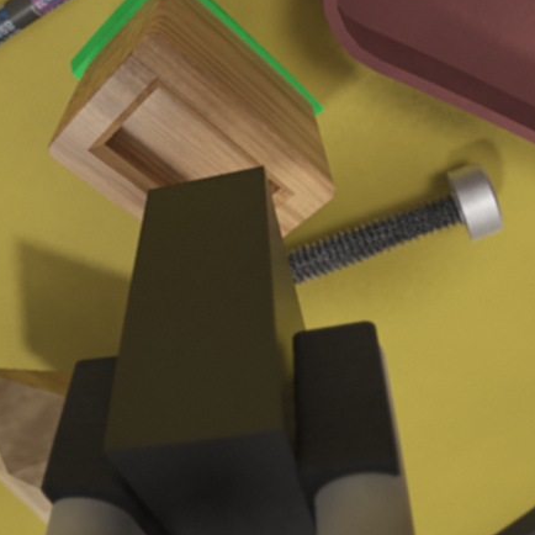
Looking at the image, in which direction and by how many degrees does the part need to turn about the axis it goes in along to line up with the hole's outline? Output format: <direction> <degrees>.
counterclockwise 32

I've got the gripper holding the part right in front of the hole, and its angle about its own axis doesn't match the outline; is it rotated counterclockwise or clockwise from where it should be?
It's rotated 32° clockwise from where it should be.

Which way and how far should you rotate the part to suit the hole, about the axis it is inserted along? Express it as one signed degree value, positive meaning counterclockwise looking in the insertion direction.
+32°

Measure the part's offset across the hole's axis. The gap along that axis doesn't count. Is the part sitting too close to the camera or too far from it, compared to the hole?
Too close

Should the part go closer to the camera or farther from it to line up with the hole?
Farther

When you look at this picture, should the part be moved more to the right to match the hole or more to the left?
left

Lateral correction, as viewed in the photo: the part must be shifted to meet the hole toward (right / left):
Left

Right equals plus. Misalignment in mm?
7 mm
